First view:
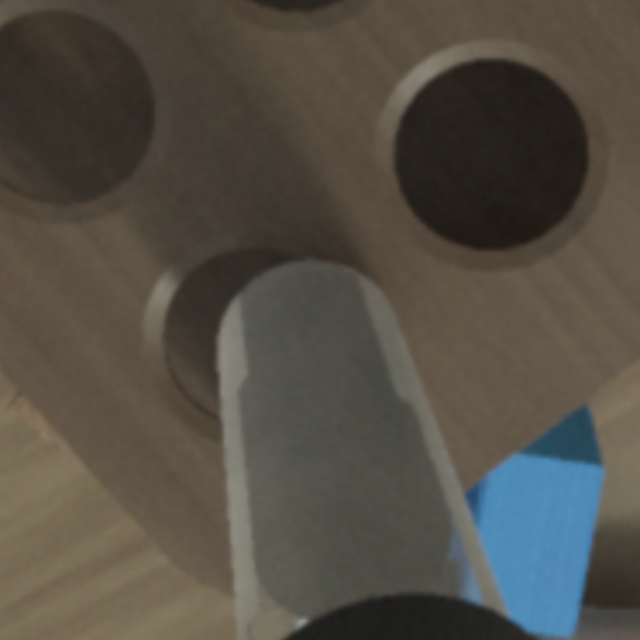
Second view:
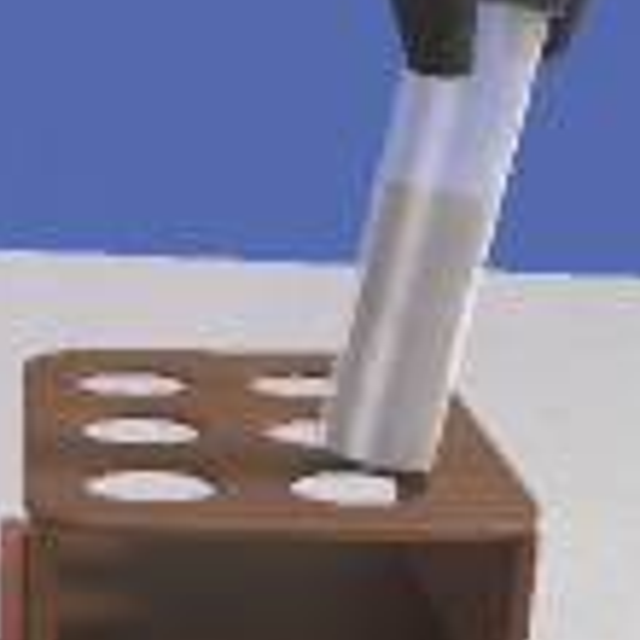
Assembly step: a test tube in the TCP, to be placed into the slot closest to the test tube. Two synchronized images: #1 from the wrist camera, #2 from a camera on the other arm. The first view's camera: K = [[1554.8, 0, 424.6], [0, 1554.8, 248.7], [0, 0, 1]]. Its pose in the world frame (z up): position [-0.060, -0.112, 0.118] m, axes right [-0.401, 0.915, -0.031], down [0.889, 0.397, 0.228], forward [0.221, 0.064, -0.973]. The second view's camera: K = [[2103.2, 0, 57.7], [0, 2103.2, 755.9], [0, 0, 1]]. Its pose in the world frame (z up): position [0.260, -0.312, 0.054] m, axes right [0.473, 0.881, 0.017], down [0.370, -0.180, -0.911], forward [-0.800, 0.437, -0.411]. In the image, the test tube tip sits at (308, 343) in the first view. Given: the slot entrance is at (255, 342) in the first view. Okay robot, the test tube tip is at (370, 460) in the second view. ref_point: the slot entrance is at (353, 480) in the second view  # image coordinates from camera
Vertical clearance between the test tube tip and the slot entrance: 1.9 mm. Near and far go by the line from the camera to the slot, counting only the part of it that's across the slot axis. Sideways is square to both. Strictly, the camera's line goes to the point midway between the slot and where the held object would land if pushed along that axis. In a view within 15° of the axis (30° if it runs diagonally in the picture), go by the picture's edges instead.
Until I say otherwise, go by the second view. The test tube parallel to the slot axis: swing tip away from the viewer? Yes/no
Yes
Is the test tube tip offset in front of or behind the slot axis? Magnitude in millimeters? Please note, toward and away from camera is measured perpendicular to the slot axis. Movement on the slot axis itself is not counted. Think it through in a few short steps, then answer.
The second view: tip at (370, 460), slot at (353, 480)
The first view: tip at (308, 343), slot at (255, 342)
Let g be the gap along the axis, d the offset away from the second view's camera, and s the offset to the right in the second view
s ≈ 2.4 mm
In the second view it looks 3.4 mm out along the axis: 0.96 g + 0.28 d = 3.4
In the first view it looks -2.4 mm out along the axis: 0.32 g - 0.78 d + 0.54 s = -2.4
Solving: g = 1.9 mm, d = 5.5 mm
So: 5.5 mm behind
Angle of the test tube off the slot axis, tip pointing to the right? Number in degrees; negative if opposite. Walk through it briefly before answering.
Tip at (370, 460)
50 mm back along its center line: (449, 148)
If it were straight, that would be at (396, 145)
The difference has a component of 53.7 px to the right
At about 6.54 px/mm, that's 53.7 / 6.54 = 8.2 mm
Its back end leans asin(8.2 / 50) = 9° that way, so its tip points to the left
So: -9
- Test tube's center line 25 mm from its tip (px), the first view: (330, 441)
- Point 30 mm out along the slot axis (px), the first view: (210, 438)
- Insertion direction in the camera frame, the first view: [0.03, -0.23, 0.97]
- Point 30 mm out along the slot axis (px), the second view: (368, 294)
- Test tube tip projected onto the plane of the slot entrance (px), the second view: (369, 471)
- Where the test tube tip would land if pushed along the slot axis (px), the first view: (310, 338)
